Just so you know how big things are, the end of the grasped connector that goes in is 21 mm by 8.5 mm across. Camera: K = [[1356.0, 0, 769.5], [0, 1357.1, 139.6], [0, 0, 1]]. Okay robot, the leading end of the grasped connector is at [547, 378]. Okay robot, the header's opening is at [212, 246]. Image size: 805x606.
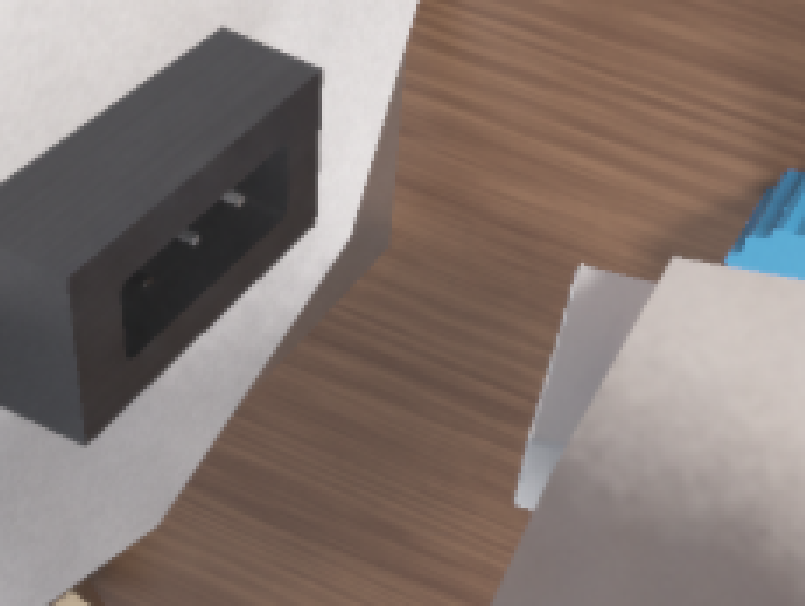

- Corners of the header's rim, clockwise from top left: [119, 285], [289, 139], [287, 214], [126, 365]
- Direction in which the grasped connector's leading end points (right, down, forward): [-0.97, -0.24, -0.08]
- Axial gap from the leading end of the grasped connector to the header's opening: 31.0 mm
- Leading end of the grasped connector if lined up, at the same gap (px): [537, 390]
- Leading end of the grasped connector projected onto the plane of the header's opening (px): [226, 236]
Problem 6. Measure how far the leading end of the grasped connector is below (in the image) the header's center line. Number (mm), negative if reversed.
-1.2
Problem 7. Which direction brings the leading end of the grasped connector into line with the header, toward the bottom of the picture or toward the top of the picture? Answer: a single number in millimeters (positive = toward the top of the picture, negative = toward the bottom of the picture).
-1.2
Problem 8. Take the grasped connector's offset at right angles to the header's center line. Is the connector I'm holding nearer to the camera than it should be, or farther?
It's farther than it should be.
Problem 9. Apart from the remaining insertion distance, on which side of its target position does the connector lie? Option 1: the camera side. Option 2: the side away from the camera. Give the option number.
2
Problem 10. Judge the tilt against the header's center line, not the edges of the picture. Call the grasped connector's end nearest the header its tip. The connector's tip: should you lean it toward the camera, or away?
away
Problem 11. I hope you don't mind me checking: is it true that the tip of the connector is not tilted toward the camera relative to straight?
No
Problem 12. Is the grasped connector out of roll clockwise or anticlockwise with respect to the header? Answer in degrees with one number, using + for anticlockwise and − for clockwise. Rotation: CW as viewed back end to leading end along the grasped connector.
-2.2
